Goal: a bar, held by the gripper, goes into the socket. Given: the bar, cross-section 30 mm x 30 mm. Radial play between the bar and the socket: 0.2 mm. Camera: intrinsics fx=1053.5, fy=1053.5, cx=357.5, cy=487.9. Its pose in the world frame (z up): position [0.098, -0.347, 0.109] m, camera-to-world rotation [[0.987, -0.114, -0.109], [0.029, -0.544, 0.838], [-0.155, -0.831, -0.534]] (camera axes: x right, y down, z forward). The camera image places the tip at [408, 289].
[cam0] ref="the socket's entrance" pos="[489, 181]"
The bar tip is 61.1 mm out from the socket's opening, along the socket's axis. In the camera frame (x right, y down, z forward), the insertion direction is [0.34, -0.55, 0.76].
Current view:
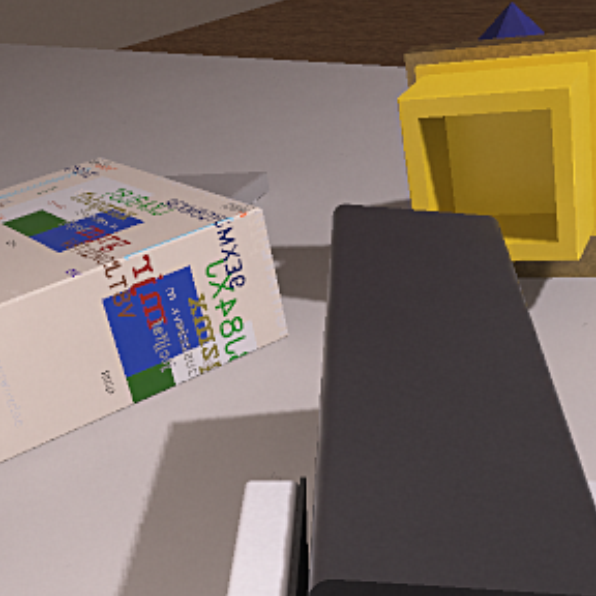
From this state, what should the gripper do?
Tilt the bar's back end 20 degrees to the left and 3 degrees toward the bottom of the picture, pivoting on its tip. Turn it 14 degrees anticlockwise, as seen from its back end. Then slide it straight in.
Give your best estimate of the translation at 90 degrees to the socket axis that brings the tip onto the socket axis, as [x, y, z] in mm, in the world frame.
[0.0, 0.0, -0.1]
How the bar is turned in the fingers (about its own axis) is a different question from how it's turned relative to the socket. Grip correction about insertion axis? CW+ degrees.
-5°
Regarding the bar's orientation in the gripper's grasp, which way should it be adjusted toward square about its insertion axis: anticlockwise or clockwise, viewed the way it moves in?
Anticlockwise
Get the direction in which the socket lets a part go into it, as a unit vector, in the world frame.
[0.32, 0.95, 0.00]
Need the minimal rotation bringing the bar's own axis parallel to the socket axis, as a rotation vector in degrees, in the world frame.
[0, 0, -20]
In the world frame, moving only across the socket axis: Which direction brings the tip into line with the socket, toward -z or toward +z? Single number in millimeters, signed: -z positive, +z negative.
0.1
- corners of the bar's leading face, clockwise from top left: [333, 202], [501, 216], [477, 368], [322, 356]
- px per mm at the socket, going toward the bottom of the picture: 4.3
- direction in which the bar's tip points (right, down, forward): [0.00, -0.54, 0.84]
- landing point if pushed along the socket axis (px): [489, 180]
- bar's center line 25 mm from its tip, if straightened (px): [363, 350]
